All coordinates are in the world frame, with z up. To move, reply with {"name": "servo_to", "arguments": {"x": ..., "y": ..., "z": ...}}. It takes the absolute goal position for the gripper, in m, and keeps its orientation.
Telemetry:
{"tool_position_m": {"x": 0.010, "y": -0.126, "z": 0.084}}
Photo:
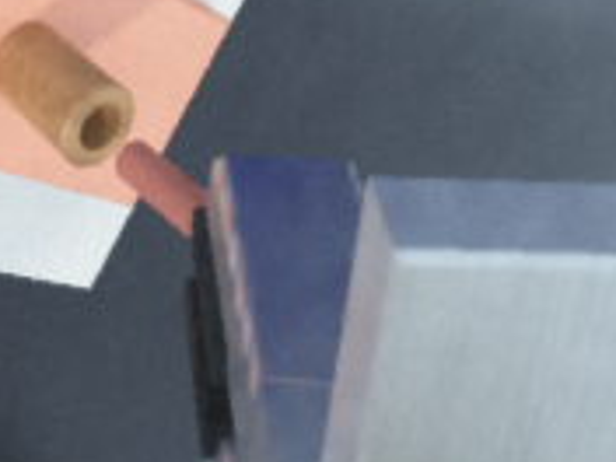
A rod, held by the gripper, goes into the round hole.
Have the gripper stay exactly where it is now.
{"name": "servo_to", "arguments": {"x": 0.010, "y": -0.126, "z": 0.084}}
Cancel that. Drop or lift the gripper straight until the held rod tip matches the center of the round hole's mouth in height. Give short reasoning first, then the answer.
Now at {"x": 0.010, "y": -0.126, "z": 0.084}
Move by {"x": 0.000, "y": 0.000, "z": -0.007}
x: 0.010 + 0.000 = 0.010
y: -0.126 + 0.000 = -0.126
z: 0.084 - 0.007 = 0.077
Answer: {"name": "servo_to", "arguments": {"x": 0.010, "y": -0.126, "z": 0.077}}
